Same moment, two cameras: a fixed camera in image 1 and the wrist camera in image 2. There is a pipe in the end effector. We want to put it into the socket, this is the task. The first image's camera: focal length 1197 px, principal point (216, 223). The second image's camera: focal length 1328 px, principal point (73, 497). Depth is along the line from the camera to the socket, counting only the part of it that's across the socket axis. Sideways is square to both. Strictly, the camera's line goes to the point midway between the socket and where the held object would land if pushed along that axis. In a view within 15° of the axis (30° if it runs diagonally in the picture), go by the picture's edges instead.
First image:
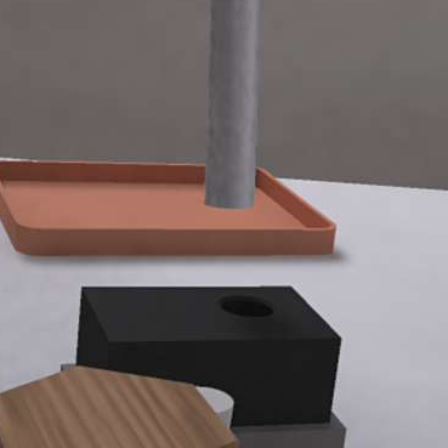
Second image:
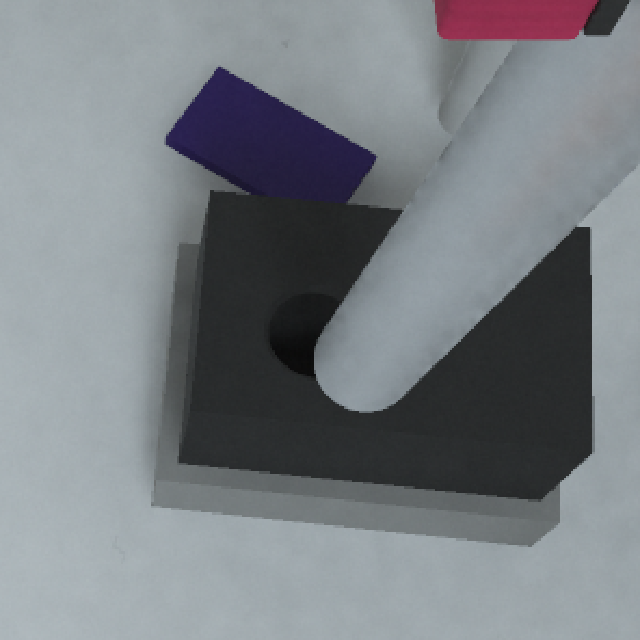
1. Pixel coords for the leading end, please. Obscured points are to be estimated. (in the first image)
(229, 204)
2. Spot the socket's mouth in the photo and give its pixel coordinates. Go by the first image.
(247, 305)
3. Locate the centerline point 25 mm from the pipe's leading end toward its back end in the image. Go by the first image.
(232, 121)
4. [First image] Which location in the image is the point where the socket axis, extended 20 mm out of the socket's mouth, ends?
(254, 241)
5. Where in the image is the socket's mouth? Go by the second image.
(315, 331)
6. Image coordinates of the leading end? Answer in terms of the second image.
(363, 362)
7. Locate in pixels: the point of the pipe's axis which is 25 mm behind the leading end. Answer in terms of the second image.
(409, 306)
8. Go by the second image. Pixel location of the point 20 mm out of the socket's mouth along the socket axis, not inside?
(338, 277)
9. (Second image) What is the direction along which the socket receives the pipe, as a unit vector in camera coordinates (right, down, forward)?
[0.00, 0.31, 0.95]
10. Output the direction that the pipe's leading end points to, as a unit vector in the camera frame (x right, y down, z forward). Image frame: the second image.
[-0.02, 0.18, 0.98]
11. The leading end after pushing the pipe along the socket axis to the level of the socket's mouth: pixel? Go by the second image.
(331, 425)
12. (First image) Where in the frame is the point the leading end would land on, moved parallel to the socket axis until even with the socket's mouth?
(220, 286)
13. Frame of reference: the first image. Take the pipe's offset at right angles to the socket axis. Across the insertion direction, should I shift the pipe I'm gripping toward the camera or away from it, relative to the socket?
I should shift it toward the camera.
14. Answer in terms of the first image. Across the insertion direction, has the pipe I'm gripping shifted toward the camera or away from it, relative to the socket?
It has shifted away from the camera.
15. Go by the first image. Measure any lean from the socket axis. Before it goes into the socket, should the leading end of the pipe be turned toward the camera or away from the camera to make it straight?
away
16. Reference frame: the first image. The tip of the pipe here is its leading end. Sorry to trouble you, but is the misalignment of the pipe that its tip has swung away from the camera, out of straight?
No
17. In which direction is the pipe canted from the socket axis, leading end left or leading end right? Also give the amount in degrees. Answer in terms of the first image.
4° right
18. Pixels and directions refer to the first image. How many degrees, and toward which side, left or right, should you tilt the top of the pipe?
4 degrees, right
